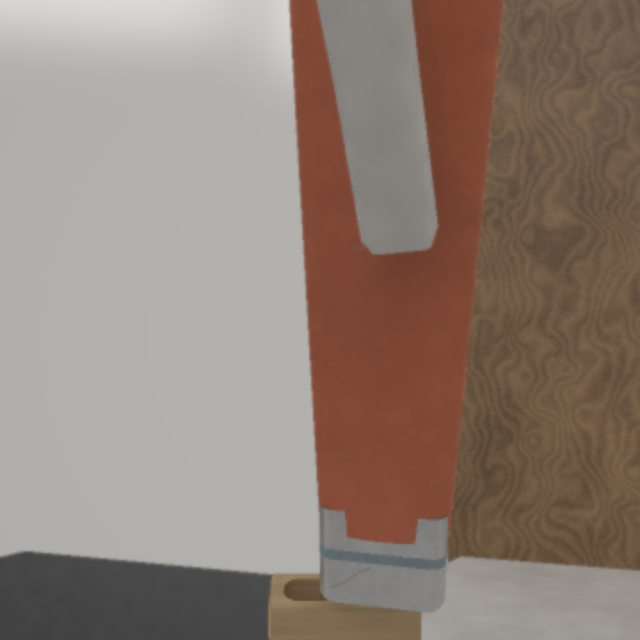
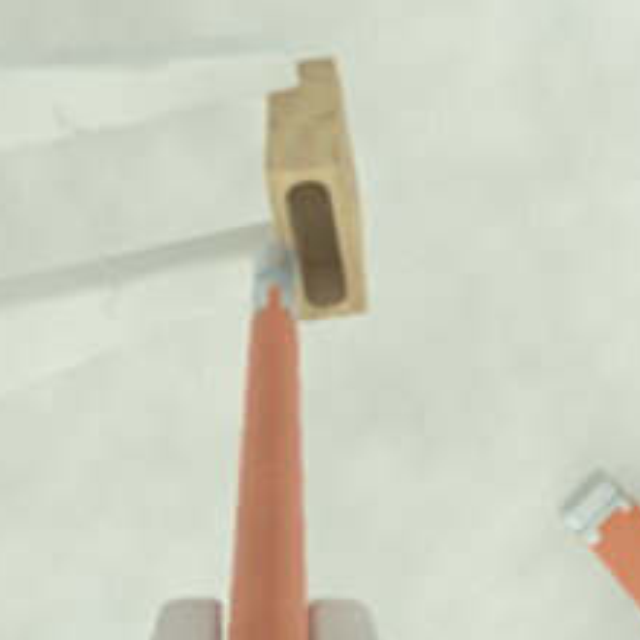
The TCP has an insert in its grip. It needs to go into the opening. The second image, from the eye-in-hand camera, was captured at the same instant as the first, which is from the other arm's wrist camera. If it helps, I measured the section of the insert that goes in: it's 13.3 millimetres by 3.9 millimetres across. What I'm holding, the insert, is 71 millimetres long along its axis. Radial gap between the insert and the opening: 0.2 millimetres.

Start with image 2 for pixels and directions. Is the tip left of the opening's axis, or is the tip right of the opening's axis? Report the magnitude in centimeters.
0.4 cm left
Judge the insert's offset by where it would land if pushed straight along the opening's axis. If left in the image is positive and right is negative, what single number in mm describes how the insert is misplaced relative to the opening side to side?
+4 mm
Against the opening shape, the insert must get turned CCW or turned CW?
CCW
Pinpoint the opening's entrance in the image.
(317, 245)
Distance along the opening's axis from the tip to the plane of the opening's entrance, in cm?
0.2 cm
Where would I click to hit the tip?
(274, 301)
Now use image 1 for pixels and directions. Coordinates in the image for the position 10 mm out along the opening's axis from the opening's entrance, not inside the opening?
(345, 511)
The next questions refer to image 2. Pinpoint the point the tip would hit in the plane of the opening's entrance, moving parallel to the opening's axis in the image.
(275, 288)
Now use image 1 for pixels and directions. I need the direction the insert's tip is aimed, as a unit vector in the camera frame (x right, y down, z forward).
[-0.01, 0.93, 0.36]
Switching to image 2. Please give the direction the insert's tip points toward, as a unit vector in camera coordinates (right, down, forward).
[0.02, -0.37, 0.93]
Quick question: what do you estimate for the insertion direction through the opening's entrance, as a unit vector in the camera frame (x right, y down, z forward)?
[0.02, -0.37, 0.93]
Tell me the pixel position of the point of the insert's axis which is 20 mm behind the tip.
(272, 434)
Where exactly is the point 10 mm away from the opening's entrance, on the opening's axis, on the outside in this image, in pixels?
(318, 303)
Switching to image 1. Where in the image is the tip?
(382, 596)
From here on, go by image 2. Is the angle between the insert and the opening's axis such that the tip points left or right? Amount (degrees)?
0°
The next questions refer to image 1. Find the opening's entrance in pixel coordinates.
(345, 589)
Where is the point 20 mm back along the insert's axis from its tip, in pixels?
(385, 427)
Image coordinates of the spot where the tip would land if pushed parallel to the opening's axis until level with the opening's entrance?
(381, 615)
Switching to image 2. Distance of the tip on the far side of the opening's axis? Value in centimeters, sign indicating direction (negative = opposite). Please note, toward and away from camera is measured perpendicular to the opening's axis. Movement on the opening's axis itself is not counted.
0.5
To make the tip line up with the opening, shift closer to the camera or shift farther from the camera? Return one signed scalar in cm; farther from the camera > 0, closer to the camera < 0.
-0.5
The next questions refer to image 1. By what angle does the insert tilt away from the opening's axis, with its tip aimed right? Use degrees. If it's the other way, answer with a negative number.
0
